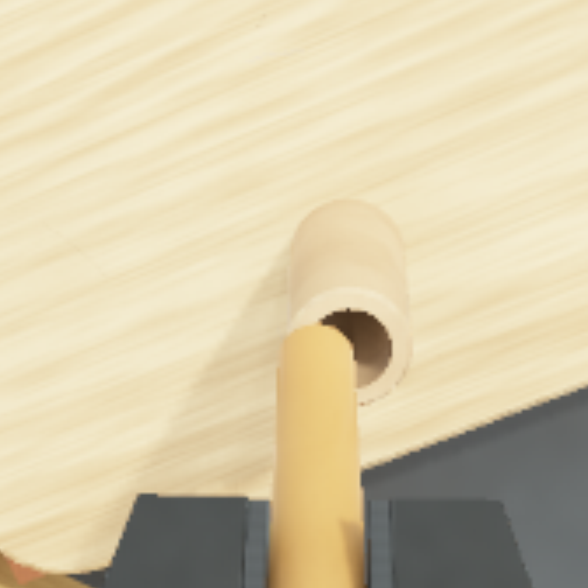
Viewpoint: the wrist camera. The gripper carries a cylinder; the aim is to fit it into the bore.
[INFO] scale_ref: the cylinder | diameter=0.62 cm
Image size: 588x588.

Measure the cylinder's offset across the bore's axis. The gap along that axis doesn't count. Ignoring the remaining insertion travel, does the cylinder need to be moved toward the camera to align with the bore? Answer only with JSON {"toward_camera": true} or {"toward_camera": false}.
{"toward_camera": true}
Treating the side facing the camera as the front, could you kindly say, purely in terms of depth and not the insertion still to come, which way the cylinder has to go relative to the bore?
Toward the front
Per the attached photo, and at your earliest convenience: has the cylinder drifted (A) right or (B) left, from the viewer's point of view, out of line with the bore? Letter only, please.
B
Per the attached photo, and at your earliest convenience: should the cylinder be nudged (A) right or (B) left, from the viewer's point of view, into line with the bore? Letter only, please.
A
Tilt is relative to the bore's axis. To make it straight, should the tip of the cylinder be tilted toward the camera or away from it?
The tip should be tilted 3° toward the camera.
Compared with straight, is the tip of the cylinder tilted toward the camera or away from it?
The tip is tilted 3° away from the camera.
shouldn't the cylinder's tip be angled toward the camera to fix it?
yes
